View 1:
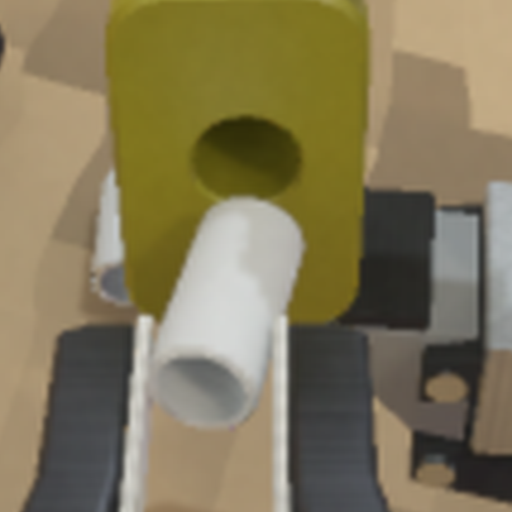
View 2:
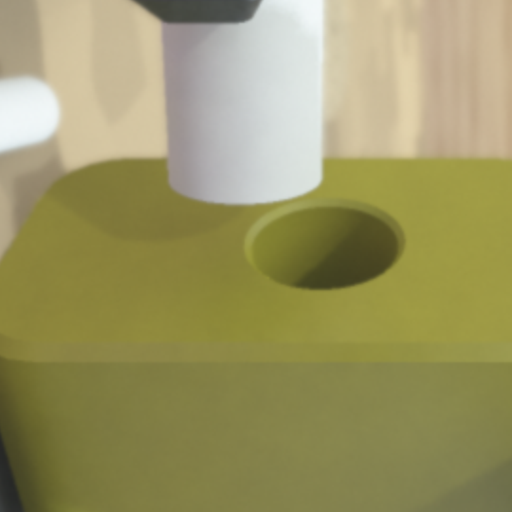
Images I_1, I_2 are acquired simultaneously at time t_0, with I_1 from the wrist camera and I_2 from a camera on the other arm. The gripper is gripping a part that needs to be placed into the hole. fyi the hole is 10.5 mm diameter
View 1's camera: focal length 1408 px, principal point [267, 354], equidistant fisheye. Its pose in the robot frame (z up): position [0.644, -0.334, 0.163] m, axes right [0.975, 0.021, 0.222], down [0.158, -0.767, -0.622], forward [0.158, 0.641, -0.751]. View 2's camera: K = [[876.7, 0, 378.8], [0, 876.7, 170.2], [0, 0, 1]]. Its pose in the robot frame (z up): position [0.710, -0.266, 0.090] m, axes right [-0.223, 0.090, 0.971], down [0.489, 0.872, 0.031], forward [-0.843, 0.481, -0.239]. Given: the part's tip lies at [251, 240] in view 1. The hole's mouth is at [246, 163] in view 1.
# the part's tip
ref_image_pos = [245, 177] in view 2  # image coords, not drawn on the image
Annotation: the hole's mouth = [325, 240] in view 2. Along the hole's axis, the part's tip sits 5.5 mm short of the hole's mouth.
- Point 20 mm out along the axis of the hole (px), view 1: [243, 303]
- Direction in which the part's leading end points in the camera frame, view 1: [0.20, -0.67, 0.71]
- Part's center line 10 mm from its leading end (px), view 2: [242, 29]
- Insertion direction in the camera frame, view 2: [0.00, 0.87, 0.50]
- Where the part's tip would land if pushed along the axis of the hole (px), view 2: [251, 244]
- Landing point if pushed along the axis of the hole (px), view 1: [251, 204]

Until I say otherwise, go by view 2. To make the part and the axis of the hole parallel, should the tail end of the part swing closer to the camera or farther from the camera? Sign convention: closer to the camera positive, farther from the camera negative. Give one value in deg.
11

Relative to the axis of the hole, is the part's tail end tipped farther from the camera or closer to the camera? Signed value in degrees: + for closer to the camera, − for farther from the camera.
-11

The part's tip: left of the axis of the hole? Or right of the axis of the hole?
Left

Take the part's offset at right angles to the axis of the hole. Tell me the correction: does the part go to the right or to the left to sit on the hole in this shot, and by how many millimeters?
To the right, 5 millimeters

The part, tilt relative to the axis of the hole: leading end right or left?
Left

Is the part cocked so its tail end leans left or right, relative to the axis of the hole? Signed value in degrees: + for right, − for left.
3
